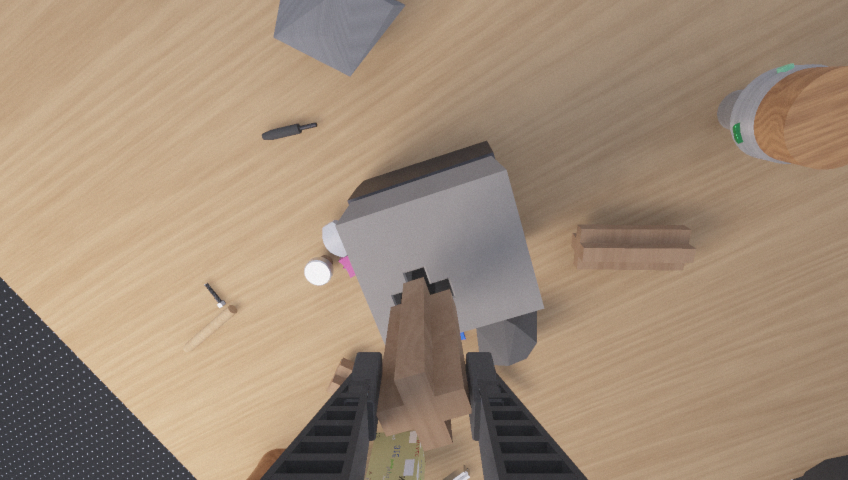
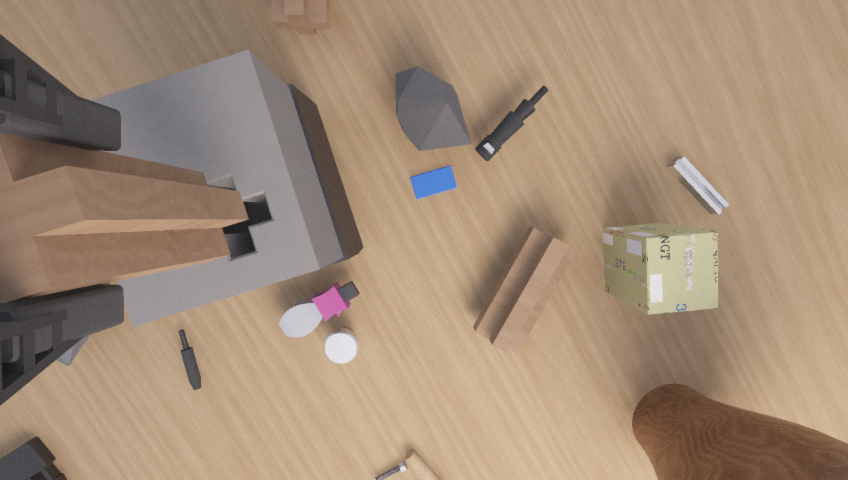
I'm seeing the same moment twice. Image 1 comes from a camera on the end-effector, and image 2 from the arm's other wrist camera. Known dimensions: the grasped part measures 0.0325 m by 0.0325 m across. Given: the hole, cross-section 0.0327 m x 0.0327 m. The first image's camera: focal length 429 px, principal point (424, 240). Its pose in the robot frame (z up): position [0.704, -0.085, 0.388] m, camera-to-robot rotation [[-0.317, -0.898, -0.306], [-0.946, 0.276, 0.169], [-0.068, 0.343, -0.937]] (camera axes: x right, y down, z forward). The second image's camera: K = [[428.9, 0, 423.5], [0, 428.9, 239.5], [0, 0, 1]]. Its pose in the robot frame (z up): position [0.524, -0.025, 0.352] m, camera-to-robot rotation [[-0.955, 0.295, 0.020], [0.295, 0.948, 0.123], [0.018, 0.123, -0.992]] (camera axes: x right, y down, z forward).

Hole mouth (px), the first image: (423, 296)
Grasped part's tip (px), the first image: (423, 307)
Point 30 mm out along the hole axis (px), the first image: (423, 322)
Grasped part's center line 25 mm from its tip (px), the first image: (423, 332)
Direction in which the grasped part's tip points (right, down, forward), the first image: [-0.01, -0.33, 0.95]
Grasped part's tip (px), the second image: (203, 218)
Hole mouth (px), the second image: (230, 217)
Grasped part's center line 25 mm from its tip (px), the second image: (163, 217)
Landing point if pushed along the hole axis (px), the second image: (224, 217)
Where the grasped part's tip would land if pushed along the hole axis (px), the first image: (423, 292)
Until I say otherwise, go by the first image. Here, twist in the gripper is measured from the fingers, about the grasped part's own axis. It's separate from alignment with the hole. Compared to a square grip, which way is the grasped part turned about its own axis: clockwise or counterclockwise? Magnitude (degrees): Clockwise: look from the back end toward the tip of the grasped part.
18 deg counterclockwise
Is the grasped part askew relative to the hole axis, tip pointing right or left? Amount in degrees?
0 deg
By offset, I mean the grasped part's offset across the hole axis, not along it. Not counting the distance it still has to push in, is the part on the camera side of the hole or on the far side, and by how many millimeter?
On the camera side, 2 mm.
